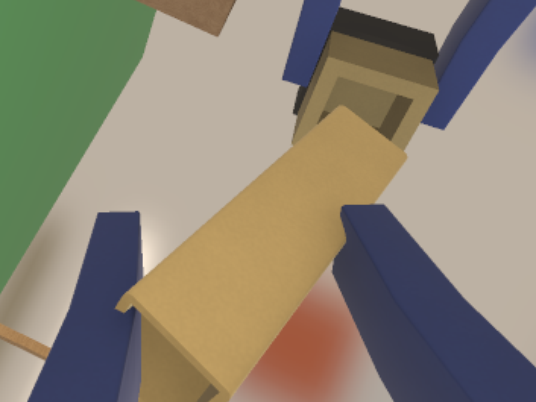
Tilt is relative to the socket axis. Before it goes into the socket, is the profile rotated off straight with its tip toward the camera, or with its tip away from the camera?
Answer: It's rotated with its tip away from the camera.
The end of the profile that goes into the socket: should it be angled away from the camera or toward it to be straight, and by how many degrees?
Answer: Toward the camera, 7°
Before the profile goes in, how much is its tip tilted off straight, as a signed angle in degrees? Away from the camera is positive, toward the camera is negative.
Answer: +7°
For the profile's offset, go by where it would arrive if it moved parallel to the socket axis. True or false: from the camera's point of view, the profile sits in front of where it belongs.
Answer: True
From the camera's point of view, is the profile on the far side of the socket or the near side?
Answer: The near side
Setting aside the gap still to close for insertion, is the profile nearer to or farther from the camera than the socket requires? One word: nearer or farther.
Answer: nearer
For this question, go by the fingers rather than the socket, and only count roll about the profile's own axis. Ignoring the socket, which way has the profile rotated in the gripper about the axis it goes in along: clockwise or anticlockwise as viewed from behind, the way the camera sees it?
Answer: clockwise
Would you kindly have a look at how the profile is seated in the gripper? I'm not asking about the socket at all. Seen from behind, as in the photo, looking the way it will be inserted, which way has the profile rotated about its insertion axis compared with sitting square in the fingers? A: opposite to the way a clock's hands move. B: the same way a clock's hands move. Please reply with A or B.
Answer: B
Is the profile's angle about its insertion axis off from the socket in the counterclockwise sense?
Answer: No.
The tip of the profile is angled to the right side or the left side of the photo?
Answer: It is angled to the right side.
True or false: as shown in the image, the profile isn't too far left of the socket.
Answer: False
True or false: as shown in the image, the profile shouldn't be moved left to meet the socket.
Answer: True
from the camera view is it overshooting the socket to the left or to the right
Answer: to the left
